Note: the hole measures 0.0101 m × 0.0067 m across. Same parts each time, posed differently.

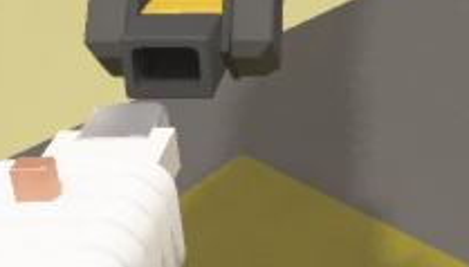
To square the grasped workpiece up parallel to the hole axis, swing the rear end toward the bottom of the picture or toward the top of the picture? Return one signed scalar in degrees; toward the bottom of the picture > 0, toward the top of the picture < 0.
-1
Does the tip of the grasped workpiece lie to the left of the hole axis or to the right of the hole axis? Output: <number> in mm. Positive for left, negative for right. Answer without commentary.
0.5
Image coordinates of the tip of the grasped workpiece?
(140, 113)

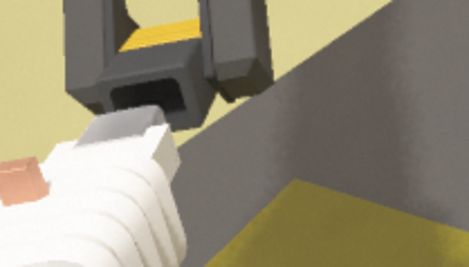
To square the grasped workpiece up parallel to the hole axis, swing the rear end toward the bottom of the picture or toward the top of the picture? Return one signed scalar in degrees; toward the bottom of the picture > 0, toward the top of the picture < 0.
0
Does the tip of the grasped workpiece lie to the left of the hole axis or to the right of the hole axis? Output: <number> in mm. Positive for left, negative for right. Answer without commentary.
0.0
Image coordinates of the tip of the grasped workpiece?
(139, 119)

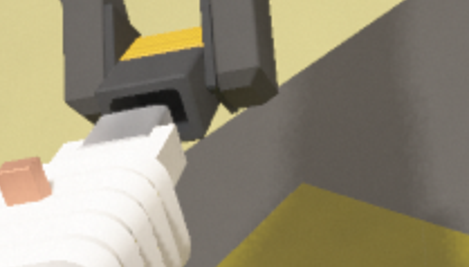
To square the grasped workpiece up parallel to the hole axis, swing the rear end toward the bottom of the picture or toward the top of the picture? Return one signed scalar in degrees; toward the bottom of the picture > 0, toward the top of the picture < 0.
0
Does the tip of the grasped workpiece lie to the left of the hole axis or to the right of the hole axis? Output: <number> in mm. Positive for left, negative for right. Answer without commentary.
0.0
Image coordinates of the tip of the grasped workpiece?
(147, 118)

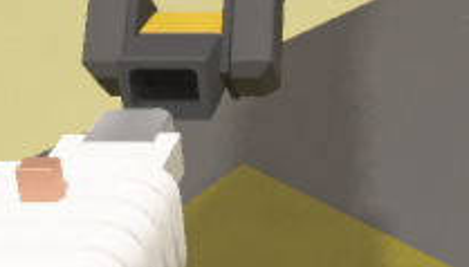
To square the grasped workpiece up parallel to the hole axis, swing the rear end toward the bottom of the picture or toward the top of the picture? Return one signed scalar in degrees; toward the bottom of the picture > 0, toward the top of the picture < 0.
0
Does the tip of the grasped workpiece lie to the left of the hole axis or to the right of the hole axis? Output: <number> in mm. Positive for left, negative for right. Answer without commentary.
0.0
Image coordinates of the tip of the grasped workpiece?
(146, 119)
